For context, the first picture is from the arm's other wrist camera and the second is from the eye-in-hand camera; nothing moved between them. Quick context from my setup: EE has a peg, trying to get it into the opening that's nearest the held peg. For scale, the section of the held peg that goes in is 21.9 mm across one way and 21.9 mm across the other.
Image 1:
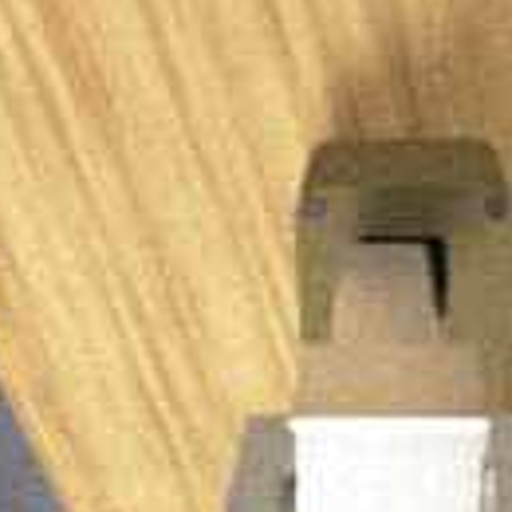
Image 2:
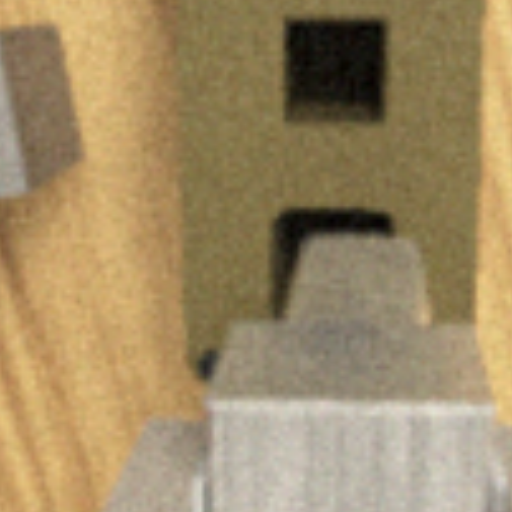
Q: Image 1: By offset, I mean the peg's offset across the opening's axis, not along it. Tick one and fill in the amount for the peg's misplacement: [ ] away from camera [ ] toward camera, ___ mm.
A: Toward camera, 2.4 mm

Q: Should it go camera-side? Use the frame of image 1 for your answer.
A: No.

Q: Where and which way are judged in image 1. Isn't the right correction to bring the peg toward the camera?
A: No

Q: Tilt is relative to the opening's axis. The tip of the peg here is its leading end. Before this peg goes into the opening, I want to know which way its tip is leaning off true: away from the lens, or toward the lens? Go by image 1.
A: Away from the lens

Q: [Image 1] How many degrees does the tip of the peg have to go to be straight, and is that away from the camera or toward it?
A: 1.6°, toward the camera

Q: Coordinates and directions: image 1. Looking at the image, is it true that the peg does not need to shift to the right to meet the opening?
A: No

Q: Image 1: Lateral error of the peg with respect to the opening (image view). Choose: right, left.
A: Left
